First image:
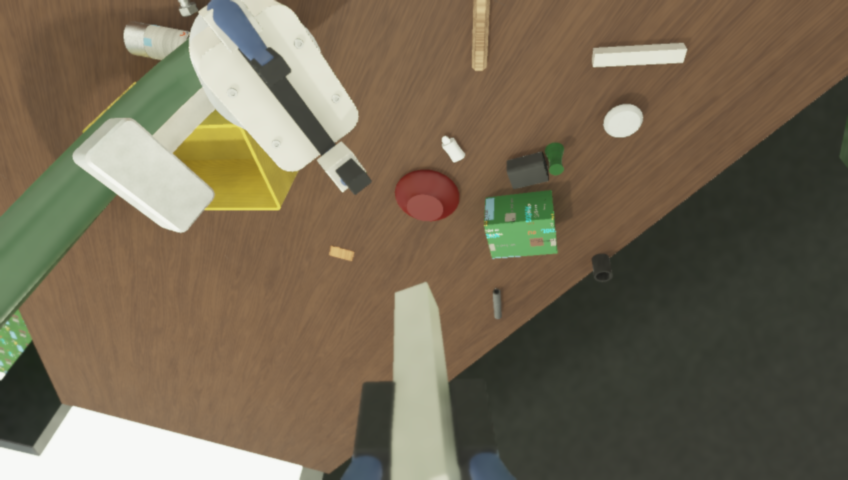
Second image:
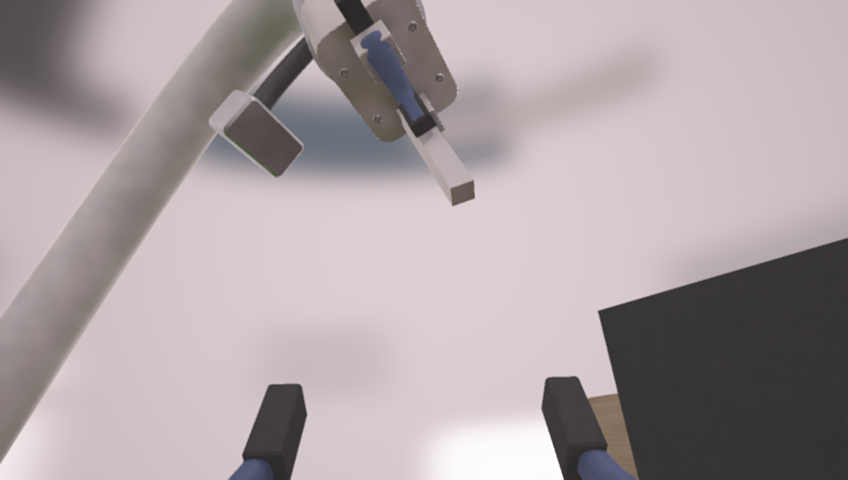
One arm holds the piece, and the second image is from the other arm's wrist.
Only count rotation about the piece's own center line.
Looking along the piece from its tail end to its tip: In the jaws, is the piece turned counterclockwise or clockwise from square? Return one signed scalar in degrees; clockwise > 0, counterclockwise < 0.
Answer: -19.7
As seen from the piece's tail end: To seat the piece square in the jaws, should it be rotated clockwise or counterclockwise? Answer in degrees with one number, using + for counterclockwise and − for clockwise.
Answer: -19.7
